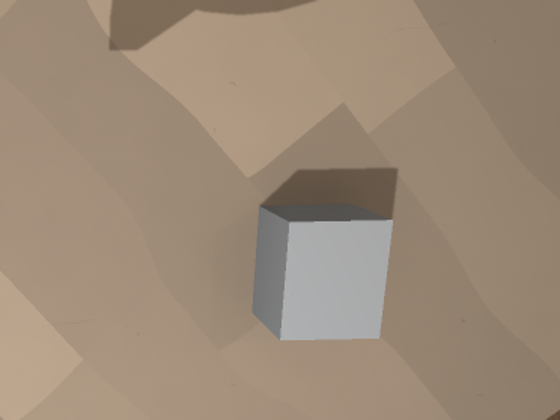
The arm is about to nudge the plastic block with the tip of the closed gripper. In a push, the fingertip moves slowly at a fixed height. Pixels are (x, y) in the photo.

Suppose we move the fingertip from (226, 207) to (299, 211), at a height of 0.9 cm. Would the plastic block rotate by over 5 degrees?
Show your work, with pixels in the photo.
In the photo, it goes mostly right.
The center of mass is at (317, 269). Projected to the push's height, it's at (308, 264).
The push's line passes above the center of mass.
Pushing right, above the center of mass, turns it clockwise.
Answer: Yes.
